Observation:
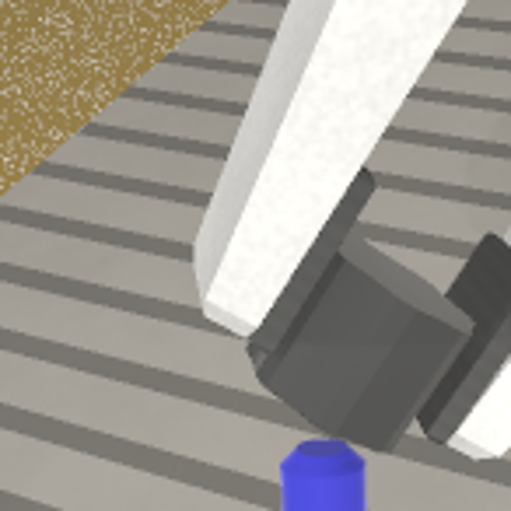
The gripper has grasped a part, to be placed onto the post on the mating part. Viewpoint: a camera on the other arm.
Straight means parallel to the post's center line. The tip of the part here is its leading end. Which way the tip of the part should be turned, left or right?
It should be turned to the right.
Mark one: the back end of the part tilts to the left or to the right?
right
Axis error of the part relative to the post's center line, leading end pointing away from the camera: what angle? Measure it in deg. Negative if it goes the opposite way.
+2
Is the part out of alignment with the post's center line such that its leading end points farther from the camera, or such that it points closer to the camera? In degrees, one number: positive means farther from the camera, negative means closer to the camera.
+2
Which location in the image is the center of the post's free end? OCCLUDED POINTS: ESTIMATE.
[322, 447]
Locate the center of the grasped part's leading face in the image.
[321, 400]
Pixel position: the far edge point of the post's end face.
[321, 438]
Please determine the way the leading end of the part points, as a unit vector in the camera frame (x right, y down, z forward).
[-0.53, 0.77, 0.34]
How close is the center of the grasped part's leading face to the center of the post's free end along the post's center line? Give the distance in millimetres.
4.6 mm
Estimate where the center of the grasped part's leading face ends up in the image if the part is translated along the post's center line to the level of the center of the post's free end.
[323, 446]
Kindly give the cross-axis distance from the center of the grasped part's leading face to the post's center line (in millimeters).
0.1 mm
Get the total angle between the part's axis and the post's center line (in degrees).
34 deg
